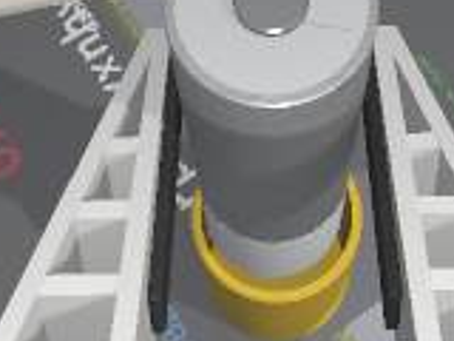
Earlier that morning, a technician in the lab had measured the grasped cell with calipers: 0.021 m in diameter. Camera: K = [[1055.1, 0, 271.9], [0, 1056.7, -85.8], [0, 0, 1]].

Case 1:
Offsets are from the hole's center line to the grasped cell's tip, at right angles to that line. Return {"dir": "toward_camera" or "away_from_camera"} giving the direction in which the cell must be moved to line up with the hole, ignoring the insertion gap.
{"dir": "toward_camera"}

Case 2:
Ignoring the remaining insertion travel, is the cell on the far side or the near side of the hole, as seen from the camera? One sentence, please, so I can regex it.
It is on the far side.

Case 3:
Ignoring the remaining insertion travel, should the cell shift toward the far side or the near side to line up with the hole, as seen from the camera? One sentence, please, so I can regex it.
It should shift toward the near side.
